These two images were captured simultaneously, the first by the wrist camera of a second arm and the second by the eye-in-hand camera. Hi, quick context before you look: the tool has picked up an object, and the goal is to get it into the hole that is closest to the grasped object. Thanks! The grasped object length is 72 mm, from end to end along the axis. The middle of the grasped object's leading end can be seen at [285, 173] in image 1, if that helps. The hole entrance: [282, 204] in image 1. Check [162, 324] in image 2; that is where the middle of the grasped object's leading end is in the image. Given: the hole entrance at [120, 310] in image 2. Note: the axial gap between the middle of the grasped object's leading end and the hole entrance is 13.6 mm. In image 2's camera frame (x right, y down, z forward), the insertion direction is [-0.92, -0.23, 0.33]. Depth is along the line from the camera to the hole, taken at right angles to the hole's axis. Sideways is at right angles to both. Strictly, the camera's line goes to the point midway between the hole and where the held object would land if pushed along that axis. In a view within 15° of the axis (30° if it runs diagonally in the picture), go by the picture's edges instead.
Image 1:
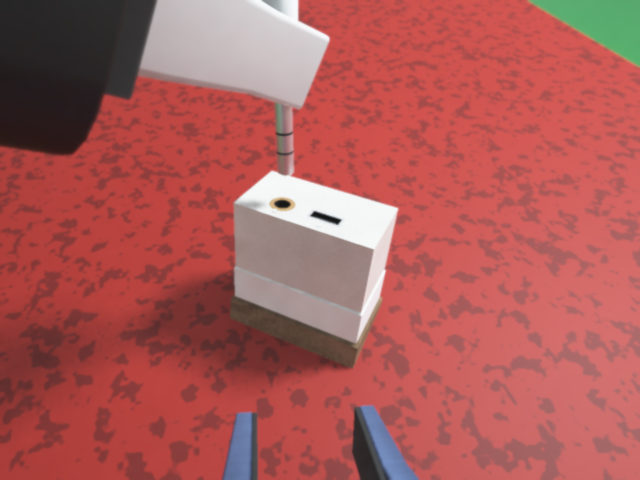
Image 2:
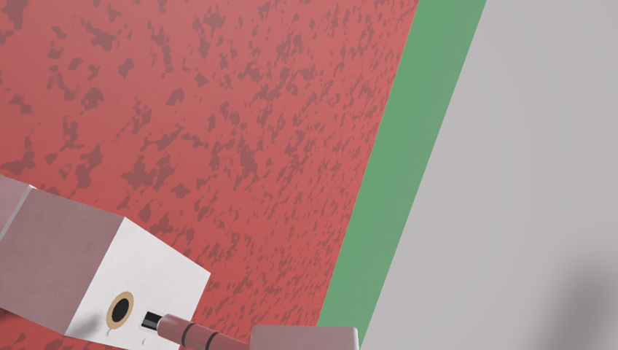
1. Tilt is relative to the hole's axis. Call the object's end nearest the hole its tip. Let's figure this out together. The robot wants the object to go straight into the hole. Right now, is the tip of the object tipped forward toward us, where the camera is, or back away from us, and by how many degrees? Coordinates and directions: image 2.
Back away from us, 5 degrees.
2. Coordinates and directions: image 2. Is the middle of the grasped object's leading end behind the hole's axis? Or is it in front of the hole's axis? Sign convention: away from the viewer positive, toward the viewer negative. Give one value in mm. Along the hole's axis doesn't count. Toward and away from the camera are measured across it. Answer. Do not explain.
0
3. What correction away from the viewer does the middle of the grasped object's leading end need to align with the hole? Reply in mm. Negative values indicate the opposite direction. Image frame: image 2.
0
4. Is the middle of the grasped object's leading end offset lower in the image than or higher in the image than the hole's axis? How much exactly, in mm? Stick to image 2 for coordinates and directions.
1 mm higher
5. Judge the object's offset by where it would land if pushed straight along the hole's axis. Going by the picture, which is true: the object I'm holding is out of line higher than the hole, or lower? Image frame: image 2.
higher
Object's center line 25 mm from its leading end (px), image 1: [283, 110]
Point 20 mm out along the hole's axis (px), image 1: [284, 159]
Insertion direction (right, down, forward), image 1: [-0.09, 0.80, 0.59]
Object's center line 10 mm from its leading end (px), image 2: [192, 335]
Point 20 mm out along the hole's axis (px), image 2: [180, 334]
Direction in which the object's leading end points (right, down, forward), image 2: [-0.90, -0.19, 0.40]
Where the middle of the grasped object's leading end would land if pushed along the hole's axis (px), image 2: [122, 308]
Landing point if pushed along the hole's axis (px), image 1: [284, 203]
